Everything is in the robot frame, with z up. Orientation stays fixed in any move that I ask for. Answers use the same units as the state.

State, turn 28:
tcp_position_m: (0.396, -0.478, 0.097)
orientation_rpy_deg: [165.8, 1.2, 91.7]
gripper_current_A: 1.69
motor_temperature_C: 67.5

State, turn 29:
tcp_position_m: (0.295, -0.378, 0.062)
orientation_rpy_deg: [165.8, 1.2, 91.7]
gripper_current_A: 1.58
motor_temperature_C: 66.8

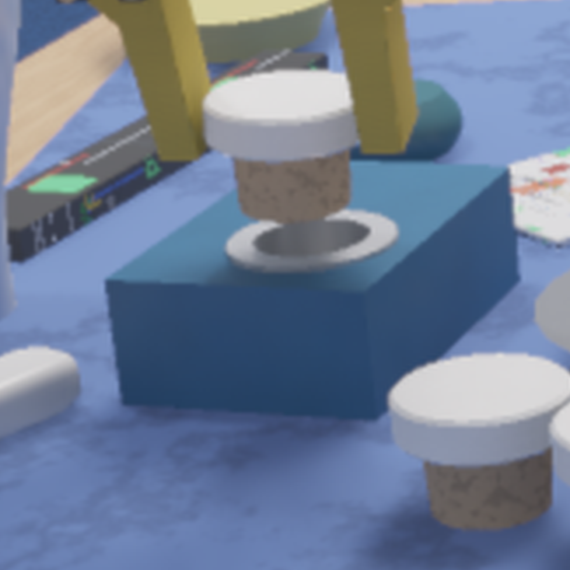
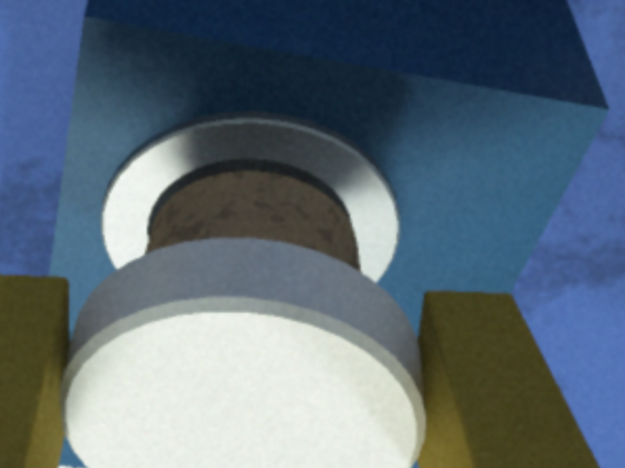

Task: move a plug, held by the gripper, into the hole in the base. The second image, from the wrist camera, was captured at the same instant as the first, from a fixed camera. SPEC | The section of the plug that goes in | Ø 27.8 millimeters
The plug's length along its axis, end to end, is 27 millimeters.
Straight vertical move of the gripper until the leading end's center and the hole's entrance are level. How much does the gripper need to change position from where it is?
(0.000, 0.000, -0.011)

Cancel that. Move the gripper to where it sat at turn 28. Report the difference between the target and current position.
(0.101, -0.100, 0.035)
